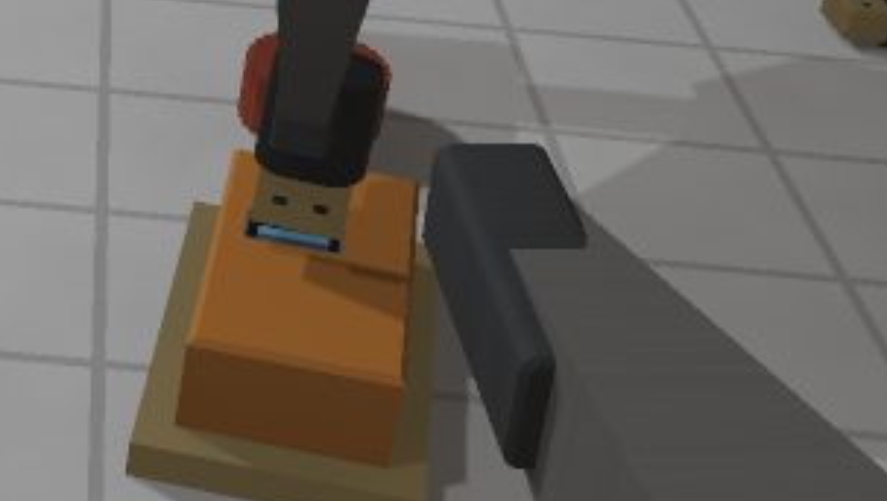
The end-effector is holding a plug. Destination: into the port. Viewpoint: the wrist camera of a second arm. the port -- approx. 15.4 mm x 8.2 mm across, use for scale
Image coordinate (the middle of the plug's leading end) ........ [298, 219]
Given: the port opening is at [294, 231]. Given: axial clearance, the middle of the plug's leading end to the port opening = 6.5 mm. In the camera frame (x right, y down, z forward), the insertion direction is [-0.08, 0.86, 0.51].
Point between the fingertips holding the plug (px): [310, 111]

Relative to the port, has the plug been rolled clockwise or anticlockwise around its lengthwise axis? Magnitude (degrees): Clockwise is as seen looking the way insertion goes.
Clockwise, 3°
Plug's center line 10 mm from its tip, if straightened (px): [308, 167]

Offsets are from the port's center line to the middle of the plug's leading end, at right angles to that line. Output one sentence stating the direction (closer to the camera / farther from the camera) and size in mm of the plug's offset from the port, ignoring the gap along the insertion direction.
The plug is 6.4 mm closer to the camera.

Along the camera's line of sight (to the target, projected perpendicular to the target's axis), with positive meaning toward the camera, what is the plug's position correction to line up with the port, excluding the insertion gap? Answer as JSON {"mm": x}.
{"mm": -6.4}

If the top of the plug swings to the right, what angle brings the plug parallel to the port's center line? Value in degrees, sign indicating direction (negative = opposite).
-1
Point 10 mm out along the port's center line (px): [303, 180]
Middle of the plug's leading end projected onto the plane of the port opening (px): [292, 252]
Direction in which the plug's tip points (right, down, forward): [-0.09, 0.86, 0.51]
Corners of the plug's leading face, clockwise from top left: [257, 197], [346, 217], [340, 241], [249, 221]
